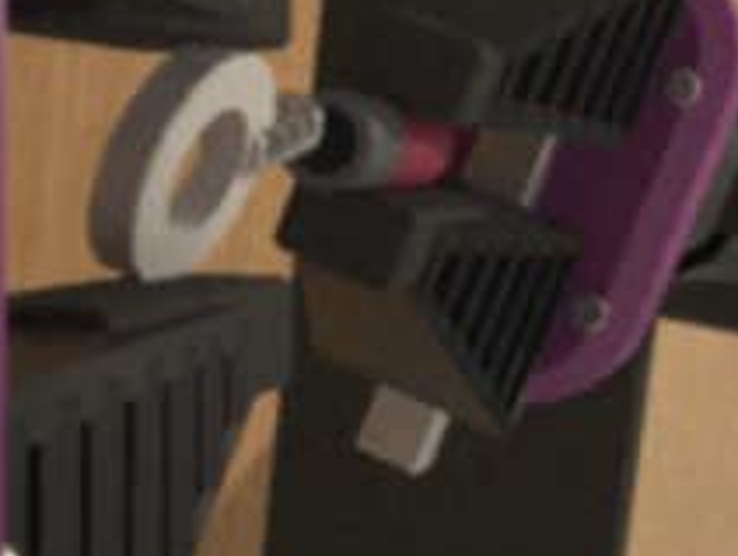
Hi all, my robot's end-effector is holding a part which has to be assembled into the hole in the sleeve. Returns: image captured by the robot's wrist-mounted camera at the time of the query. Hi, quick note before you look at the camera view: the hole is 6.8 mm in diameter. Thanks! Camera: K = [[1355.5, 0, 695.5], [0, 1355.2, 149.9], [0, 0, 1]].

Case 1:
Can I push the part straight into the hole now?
Not yet. Swing the part's rear end 11.8° toward the top of the picture, pivoting on its tip. Move the part 1.5 mm toward the bottom of the picture. Then guide it straight in.
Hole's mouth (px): (324, 140)
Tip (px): (293, 122)
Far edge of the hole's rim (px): (290, 138)
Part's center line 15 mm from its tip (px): (207, 155)
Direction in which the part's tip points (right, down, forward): [0.17, -0.20, 0.97]
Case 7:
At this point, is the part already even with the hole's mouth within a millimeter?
No
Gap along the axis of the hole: 7.6 mm
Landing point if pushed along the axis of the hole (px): (328, 124)
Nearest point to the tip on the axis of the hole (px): (288, 139)
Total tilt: 11.8°
